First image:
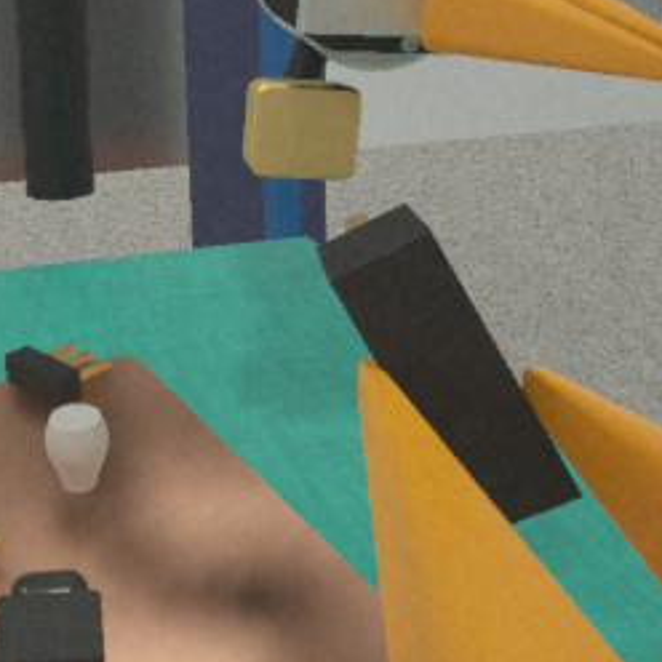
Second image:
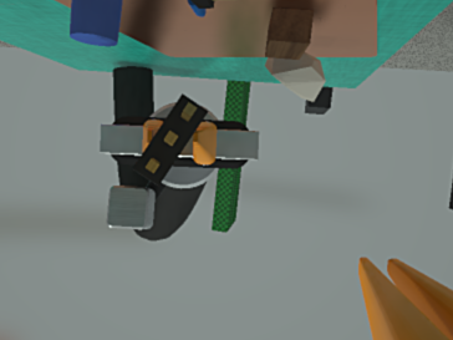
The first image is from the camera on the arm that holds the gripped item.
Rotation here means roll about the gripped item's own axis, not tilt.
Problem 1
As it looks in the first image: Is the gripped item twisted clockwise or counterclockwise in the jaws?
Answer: Counterclockwise

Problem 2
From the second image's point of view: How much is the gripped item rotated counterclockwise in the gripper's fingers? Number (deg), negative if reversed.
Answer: -31.1

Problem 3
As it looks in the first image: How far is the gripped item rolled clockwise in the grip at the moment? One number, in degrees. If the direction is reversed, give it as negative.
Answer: -31.1

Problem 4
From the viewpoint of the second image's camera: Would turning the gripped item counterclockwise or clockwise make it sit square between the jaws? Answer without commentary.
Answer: Counterclockwise

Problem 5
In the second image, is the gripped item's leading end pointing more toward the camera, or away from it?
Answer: Toward
